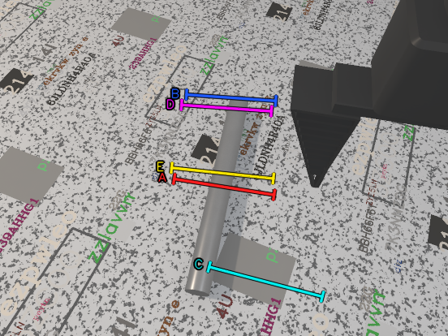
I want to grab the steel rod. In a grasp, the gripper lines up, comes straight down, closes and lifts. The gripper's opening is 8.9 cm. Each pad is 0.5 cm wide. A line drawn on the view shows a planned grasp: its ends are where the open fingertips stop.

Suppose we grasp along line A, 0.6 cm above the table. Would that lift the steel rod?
Yes.
